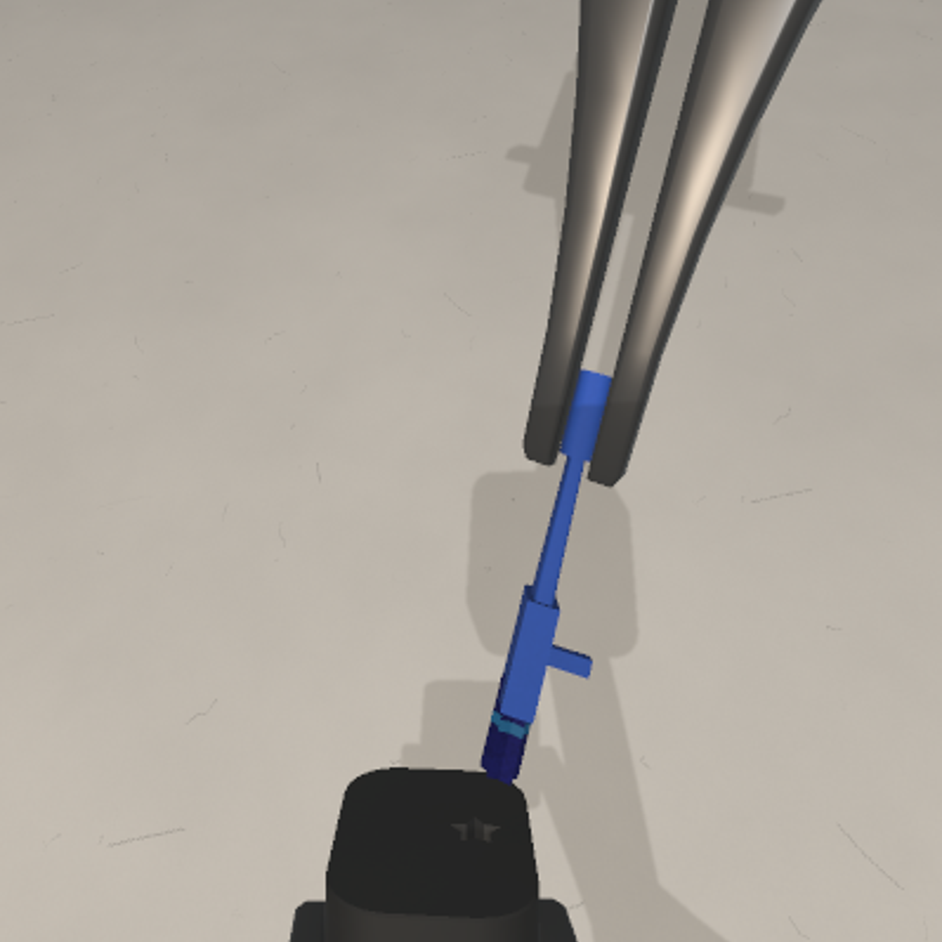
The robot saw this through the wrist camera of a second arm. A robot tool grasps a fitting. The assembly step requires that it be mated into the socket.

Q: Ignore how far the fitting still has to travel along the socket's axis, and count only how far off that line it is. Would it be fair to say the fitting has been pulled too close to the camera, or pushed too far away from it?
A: pushed

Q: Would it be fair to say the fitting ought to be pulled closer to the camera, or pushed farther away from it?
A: pulled

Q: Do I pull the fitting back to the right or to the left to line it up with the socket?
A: left

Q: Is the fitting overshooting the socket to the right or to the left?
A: right

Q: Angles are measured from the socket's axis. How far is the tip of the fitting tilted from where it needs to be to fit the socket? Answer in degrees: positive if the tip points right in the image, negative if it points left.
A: -15°

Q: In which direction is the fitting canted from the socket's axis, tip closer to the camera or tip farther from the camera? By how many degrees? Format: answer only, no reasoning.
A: Closer, 5°

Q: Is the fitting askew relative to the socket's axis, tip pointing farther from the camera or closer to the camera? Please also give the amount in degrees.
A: Closer, 5°
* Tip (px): (498, 775)
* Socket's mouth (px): (475, 830)
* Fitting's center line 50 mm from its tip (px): (587, 411)
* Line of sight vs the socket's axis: 63°
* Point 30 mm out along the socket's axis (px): (474, 595)
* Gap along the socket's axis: 7 mm
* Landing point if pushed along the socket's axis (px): (498, 827)
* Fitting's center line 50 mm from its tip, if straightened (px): (496, 398)
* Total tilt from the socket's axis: 16°
